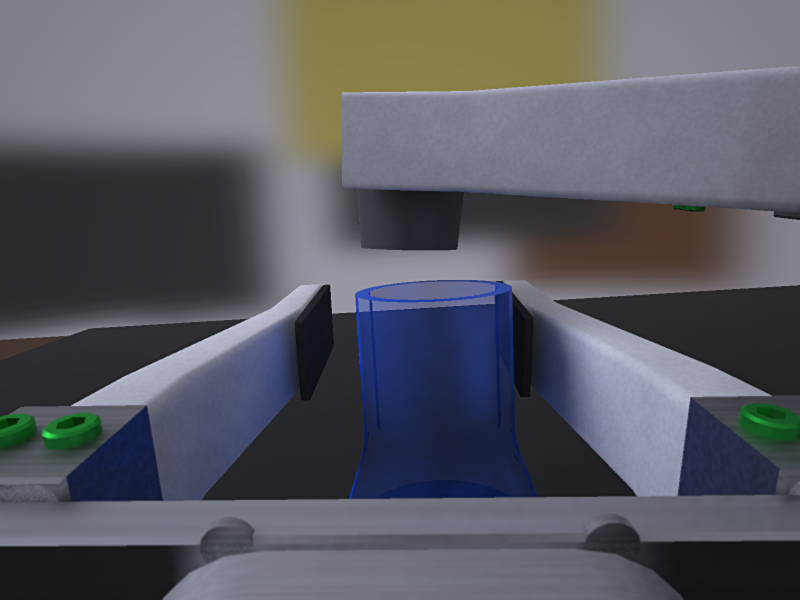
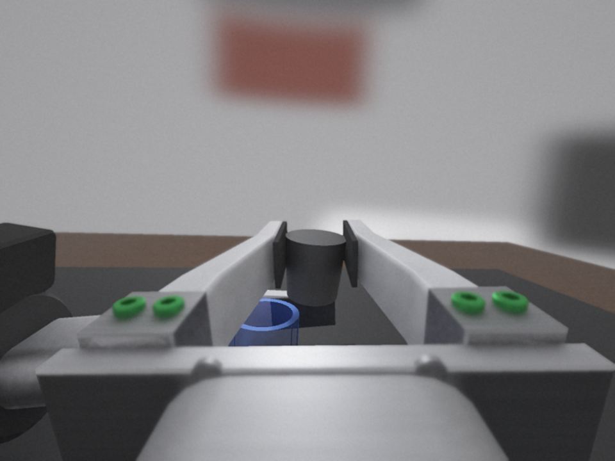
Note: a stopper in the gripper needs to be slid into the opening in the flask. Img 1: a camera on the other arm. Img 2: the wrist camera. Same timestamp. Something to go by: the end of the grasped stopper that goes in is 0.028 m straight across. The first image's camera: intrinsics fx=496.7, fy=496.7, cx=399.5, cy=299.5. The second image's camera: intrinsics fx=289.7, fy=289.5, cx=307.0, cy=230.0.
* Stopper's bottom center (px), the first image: [409, 248]
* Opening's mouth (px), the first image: [432, 289]
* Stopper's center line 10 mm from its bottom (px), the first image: [410, 210]
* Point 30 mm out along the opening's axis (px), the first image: [426, 149]
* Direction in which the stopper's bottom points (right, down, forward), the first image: [-0.02, 0.99, 0.15]
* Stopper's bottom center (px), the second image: [311, 293]
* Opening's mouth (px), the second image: [264, 312]
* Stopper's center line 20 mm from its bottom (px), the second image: [314, 256]
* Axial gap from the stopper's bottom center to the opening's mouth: 8.2 mm
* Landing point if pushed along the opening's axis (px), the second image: [311, 309]
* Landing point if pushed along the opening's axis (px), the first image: [410, 278]
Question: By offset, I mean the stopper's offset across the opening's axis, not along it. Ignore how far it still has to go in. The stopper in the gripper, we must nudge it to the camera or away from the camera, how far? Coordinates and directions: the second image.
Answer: To the camera, 5.8 mm.
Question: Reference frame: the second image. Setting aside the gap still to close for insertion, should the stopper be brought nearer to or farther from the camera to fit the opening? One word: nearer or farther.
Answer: nearer
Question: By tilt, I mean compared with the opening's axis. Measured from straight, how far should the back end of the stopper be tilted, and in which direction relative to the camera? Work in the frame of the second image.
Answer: 4.2°, away from the camera
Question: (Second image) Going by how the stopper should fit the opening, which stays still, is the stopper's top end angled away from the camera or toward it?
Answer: The top end is angled 4.2 degrees toward the camera.
